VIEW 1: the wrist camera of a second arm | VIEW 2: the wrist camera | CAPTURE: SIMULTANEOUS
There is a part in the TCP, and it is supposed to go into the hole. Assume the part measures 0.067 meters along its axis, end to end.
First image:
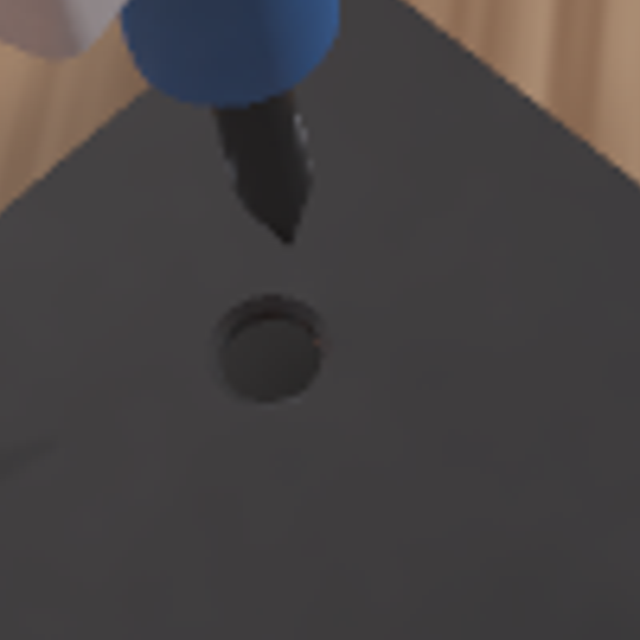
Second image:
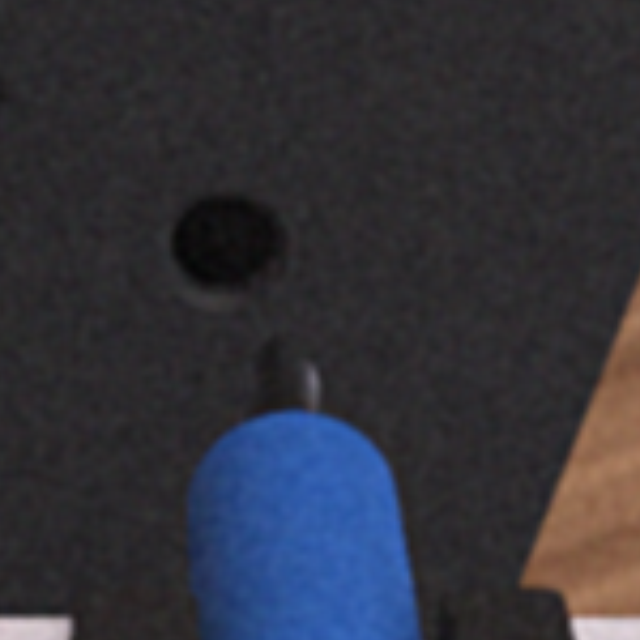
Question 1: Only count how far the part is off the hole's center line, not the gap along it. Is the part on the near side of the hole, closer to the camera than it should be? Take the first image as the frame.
No

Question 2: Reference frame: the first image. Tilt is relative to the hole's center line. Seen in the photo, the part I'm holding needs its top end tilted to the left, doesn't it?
No

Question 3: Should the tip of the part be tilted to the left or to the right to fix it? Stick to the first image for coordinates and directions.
The tip should be tilted to the left.

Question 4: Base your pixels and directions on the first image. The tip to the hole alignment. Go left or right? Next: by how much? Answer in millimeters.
2.3 mm left

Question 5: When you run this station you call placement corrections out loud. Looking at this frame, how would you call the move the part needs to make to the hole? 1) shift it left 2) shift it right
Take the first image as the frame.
1
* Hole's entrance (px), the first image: (269, 351)
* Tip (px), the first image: (288, 241)
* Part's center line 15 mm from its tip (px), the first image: (253, 102)
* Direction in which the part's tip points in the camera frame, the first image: [0.01, 0.43, 0.90]
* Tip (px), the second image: (273, 341)
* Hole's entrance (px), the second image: (223, 250)
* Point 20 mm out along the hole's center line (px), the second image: (237, 395)
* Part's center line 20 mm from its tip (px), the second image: (288, 485)
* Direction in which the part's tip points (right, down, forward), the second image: [-0.01, -0.52, 0.85]
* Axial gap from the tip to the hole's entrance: 11.2 mm
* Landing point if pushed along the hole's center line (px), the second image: (263, 263)
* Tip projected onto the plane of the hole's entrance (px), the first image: (301, 325)
